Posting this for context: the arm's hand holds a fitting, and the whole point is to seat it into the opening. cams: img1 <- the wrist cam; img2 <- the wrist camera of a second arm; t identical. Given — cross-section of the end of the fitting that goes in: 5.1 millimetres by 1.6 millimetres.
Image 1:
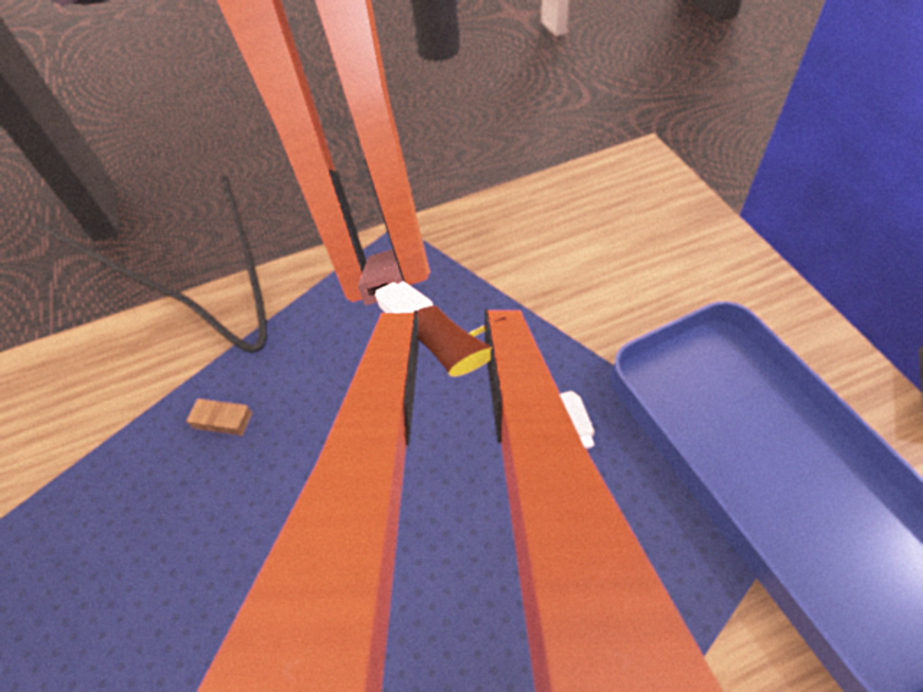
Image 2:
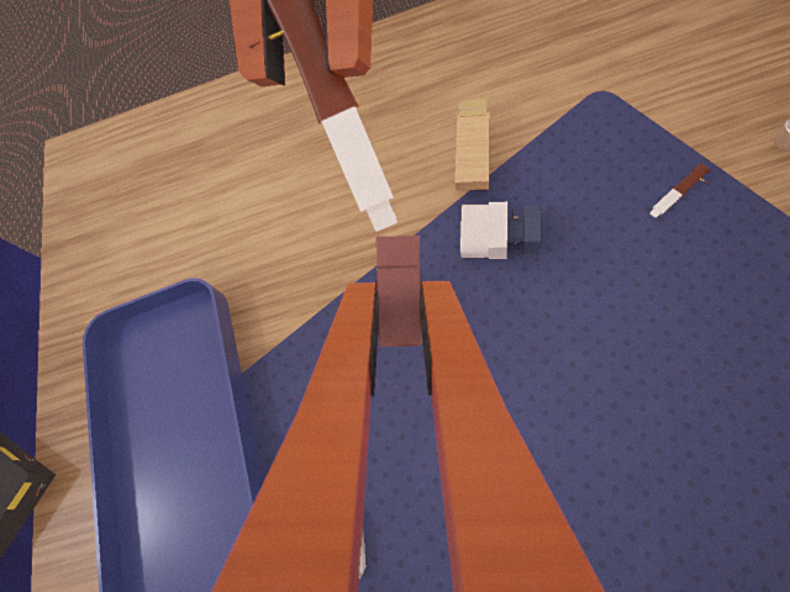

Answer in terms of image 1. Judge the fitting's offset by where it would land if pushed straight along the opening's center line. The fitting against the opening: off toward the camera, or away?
toward the camera
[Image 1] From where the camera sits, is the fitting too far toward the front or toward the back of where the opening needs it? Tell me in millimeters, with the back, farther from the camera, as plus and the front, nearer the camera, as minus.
-1.5 mm
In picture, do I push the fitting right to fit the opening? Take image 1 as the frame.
No
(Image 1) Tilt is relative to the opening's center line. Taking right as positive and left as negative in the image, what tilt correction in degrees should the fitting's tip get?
18°
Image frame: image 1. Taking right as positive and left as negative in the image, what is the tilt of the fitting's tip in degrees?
-18°
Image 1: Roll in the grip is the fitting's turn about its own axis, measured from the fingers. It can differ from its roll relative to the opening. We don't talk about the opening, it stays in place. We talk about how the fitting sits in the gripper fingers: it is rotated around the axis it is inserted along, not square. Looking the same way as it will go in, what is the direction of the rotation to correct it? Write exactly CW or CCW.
CW
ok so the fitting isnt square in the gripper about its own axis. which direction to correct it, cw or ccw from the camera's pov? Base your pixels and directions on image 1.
cw
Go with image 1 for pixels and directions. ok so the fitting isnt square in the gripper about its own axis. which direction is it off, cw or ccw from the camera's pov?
ccw
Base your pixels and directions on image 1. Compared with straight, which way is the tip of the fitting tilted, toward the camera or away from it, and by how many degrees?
Away from the camera, 13°
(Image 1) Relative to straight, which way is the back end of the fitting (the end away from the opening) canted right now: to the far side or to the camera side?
Camera side
